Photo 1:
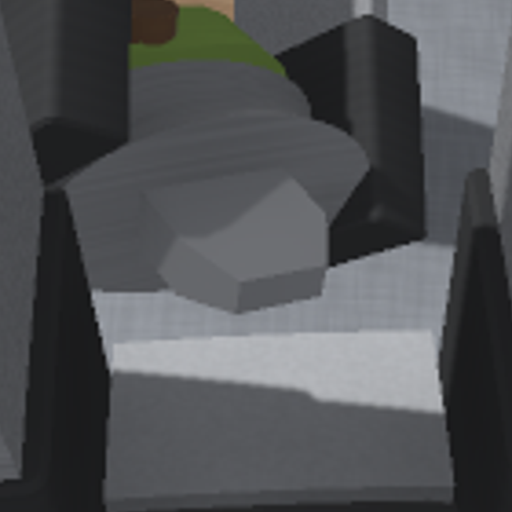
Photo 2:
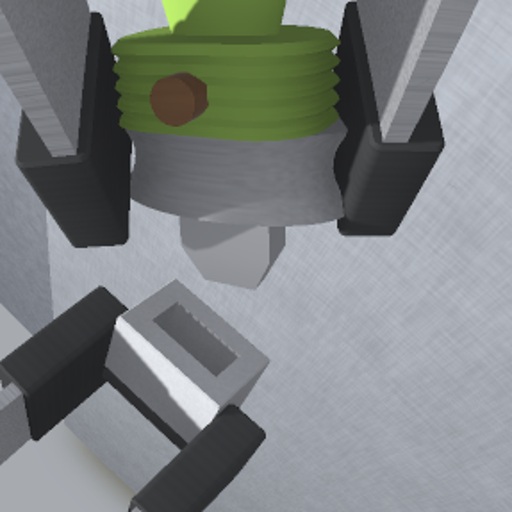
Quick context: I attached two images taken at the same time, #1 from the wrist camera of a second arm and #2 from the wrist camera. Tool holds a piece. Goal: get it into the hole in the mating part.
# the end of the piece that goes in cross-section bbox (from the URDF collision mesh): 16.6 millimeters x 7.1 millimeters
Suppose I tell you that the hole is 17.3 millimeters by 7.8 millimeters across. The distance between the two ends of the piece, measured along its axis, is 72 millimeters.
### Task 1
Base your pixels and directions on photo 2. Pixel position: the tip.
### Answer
[234, 279]

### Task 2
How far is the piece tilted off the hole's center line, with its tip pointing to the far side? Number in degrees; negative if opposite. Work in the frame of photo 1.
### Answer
-1

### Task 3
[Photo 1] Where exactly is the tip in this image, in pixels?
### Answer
[281, 289]

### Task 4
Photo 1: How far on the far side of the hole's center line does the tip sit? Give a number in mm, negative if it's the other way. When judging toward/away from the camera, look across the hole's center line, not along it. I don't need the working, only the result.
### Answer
2.3

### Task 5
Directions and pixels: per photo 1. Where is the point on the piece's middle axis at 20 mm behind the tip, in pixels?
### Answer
[196, 189]

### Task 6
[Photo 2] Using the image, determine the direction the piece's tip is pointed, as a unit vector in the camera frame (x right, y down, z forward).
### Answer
[0.04, 0.80, 0.60]

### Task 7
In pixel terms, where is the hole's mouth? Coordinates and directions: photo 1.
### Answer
[275, 399]

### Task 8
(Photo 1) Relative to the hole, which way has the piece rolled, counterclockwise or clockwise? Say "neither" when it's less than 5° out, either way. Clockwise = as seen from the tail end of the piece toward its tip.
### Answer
Counterclockwise

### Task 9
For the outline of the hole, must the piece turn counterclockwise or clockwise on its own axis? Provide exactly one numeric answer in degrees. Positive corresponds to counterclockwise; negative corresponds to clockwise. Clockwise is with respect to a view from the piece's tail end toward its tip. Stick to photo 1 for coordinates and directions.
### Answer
-10

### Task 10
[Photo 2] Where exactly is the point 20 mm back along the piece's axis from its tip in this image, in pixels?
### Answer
[230, 174]

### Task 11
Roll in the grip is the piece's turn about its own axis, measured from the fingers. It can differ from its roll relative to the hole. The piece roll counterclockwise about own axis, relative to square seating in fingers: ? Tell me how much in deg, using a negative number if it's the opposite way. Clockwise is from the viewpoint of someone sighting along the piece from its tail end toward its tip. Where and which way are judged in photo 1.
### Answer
-27

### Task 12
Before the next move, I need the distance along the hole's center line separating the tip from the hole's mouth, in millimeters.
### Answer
17.5

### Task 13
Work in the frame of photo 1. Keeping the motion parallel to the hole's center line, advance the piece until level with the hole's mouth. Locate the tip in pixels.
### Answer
[288, 415]

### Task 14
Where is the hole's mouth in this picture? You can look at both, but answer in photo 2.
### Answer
[196, 338]

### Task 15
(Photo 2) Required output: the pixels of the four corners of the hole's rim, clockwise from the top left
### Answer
[151, 319], [177, 301], [239, 356], [216, 377]

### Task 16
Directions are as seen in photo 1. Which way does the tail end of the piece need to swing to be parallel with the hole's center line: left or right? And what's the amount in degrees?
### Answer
26° right

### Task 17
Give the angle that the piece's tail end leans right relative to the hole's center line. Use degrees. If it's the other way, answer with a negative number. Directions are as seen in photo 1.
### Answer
-26

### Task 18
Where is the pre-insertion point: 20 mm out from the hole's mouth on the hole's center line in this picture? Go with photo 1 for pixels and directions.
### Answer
[269, 257]

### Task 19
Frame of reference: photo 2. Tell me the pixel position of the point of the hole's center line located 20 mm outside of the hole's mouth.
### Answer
[226, 271]

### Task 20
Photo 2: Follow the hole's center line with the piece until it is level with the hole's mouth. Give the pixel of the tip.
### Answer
[207, 336]

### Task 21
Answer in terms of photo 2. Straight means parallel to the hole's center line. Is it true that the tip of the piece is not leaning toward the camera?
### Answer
No

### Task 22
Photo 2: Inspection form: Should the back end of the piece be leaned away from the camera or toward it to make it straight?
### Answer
The back end should be leaned 11° toward the camera.
